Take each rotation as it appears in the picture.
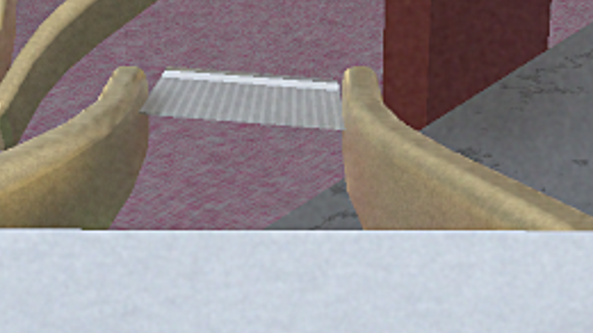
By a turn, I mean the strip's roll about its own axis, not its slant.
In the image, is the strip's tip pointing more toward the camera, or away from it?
away
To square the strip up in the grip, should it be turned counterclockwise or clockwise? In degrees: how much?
counterclockwise, 4 deg
